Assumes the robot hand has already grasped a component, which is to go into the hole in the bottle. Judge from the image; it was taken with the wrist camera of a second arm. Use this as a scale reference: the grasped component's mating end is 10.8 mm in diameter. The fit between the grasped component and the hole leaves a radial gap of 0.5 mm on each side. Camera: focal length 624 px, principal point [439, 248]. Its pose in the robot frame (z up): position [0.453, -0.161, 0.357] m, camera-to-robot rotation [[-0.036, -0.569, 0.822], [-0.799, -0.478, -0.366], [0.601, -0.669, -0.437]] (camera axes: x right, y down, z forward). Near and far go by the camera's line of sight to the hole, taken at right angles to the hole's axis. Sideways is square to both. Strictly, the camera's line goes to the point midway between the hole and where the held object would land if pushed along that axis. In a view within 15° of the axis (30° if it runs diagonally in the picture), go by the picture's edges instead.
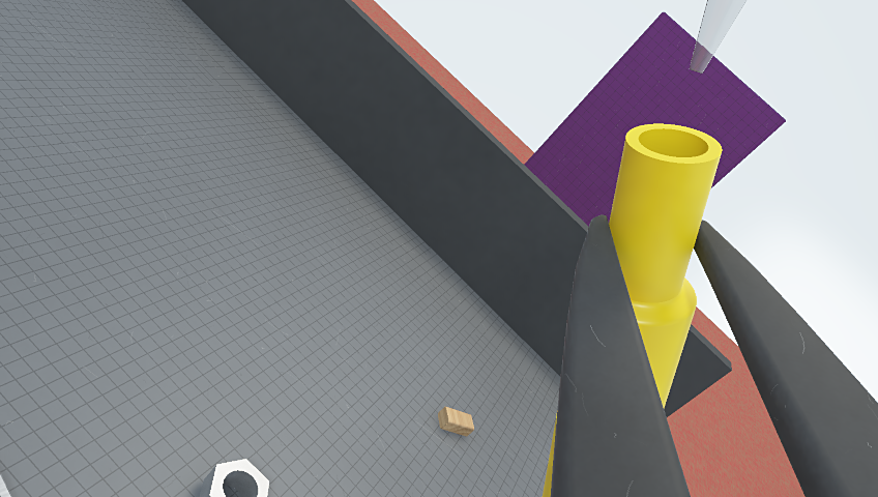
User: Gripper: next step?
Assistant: Swing the component's tail end 10° left and 13° toward the camera, pivoting on its tip. Shift the component 0.8 mm left and 1.1 mm away from the camera. Then guide it straight in.

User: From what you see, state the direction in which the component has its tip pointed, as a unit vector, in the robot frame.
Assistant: [-0.13, -0.38, -0.92]

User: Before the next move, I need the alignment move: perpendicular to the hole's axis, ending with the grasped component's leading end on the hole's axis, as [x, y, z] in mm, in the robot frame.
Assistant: [1.3, 0.2, -0.2]

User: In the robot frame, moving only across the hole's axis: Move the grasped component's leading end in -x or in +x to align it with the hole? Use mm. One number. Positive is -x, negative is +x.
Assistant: -1.3

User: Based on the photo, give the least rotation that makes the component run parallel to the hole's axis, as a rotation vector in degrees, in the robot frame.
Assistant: [-14, -6, 4]
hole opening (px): [673, 142]
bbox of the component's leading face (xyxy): [689, 68, 702, 73]
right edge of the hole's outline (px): [708, 148]
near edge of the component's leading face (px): [695, 71]
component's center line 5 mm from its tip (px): [709, 39]
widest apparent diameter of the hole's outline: 71 px
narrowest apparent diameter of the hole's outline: 27 px
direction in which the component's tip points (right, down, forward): [-0.25, 0.87, 0.43]
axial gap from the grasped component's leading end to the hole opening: 13.2 mm
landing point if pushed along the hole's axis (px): [677, 145]
